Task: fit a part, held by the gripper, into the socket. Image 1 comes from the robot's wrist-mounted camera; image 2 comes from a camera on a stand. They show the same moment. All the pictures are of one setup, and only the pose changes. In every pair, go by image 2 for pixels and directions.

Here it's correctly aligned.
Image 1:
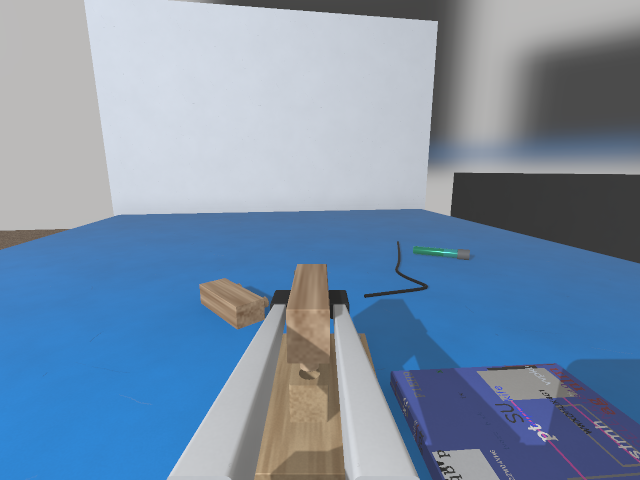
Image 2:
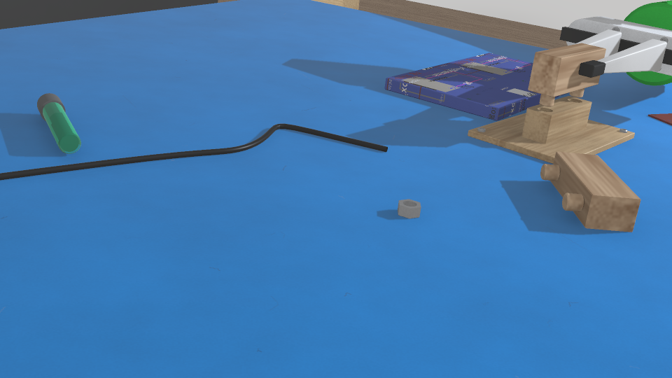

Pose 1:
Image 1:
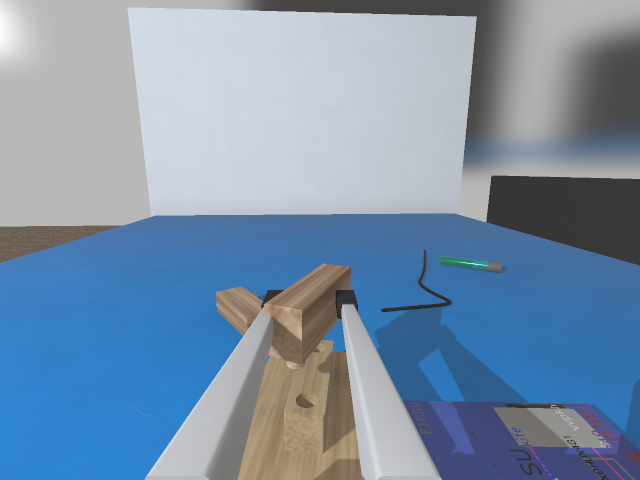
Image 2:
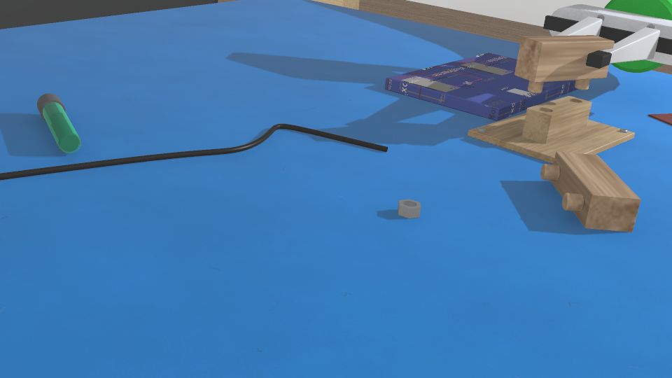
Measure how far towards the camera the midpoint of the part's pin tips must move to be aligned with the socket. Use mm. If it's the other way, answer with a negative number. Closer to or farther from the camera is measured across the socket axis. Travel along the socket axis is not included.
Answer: -6.7

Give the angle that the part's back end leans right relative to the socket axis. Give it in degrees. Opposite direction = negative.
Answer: 0

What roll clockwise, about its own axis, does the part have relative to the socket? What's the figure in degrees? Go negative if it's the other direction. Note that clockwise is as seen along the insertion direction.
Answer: 17
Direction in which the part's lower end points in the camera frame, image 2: [-0.10, 0.92, 0.37]

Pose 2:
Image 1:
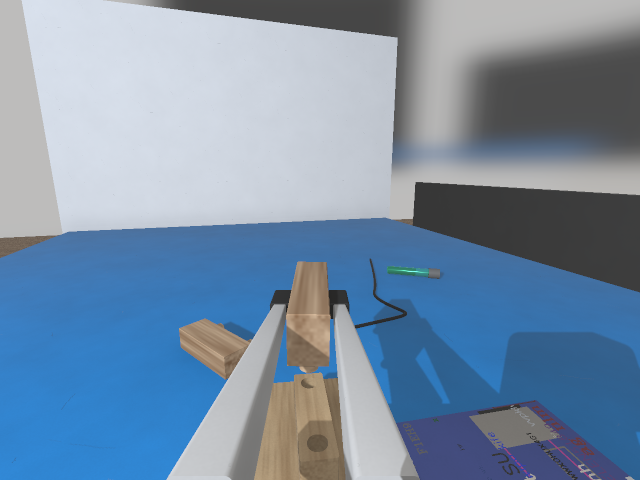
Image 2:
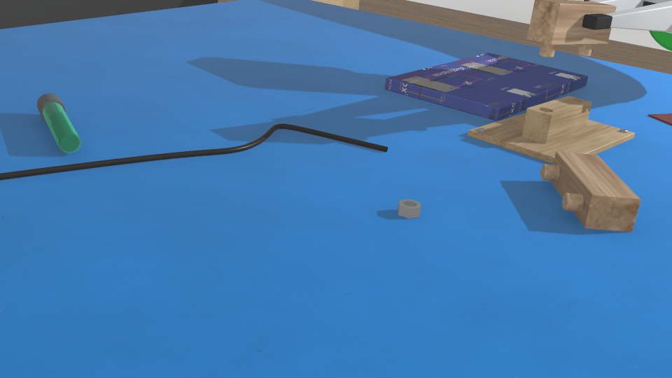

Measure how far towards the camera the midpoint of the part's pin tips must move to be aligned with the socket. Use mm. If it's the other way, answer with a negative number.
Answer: -7.8

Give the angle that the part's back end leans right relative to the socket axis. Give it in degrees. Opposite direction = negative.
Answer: 1

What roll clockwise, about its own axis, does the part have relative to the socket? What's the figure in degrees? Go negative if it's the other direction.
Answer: 7
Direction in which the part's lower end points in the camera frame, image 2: [-0.13, 0.94, 0.32]

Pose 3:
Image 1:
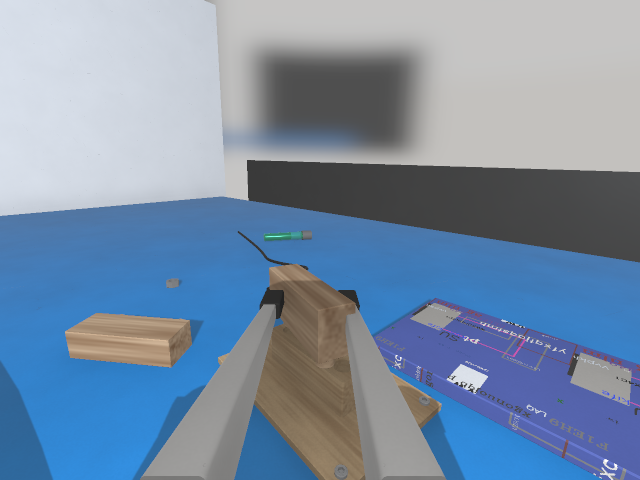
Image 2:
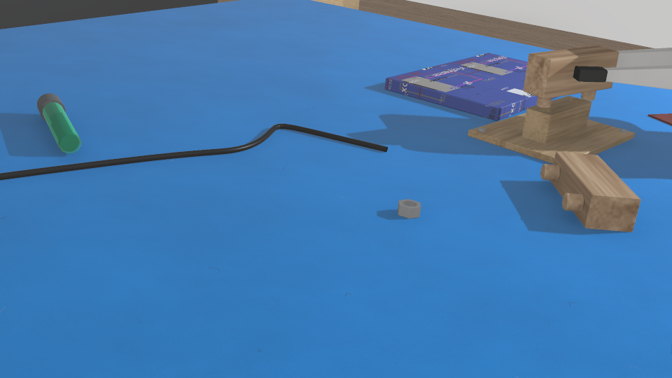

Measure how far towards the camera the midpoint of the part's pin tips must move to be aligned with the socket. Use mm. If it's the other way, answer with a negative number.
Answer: -3.4

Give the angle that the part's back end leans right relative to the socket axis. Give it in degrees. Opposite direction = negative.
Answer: -1

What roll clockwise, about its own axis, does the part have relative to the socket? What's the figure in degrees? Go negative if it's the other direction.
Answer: 14
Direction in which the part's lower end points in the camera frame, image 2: [-0.07, 0.92, 0.39]

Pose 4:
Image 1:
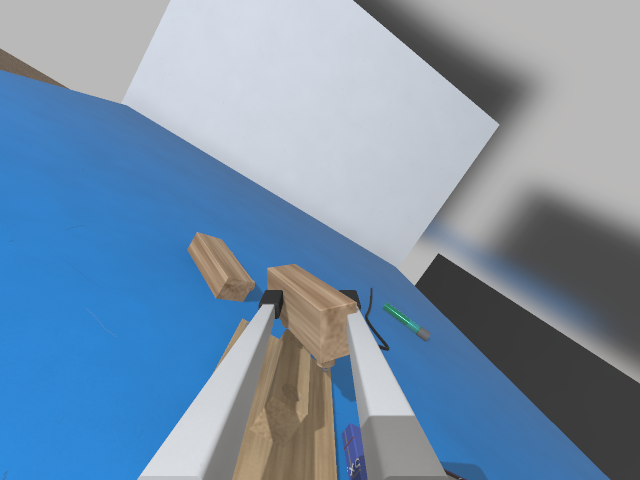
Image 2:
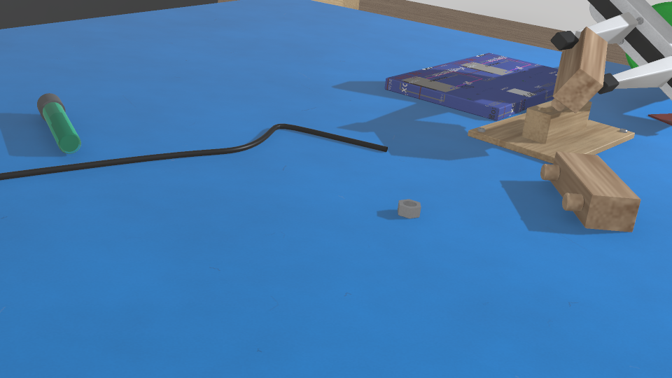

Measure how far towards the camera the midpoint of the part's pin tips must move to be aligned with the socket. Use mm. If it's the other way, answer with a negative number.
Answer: -5.7

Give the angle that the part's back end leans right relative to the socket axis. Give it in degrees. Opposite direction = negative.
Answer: 30

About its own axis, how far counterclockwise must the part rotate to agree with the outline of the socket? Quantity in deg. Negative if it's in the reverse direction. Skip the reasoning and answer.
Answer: -28
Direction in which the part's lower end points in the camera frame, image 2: [-0.50, 0.62, 0.61]

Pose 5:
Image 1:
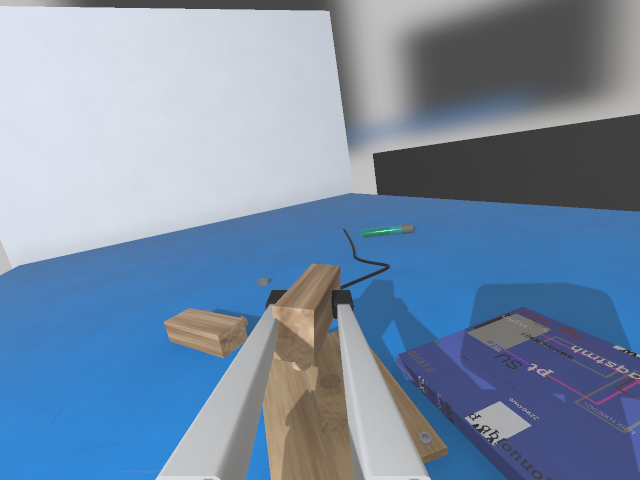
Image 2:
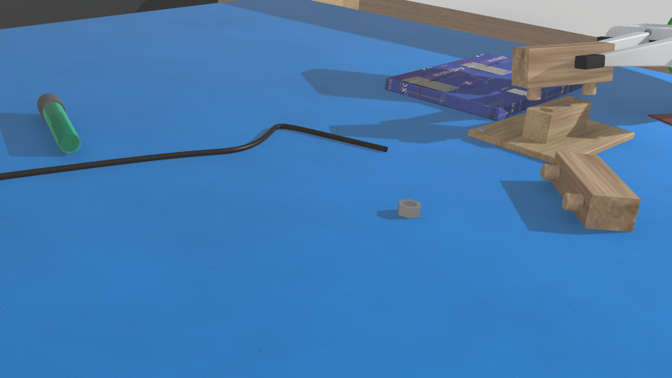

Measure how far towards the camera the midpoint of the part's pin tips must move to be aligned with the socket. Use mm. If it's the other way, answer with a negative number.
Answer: -3.4

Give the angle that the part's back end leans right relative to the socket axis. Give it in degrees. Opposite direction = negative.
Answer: -9

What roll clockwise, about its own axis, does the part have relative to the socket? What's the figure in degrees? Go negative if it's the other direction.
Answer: 28
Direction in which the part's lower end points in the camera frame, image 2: [0.02, 0.96, 0.26]
